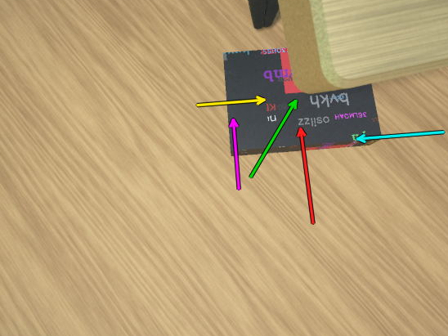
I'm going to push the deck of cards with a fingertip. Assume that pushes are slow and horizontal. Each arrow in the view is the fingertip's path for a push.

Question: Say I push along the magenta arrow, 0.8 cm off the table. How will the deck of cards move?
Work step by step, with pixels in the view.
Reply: The push goes from [238, 188] to [233, 119].
In the view, it goes mostly up.
The center of mass is at [296, 99].
The push's line passes left of the center of mass.
Pushing up, left of the center of mass, turns it clockwise.
Answer: It slides, and turns clockwise by about 20° (seen from above).
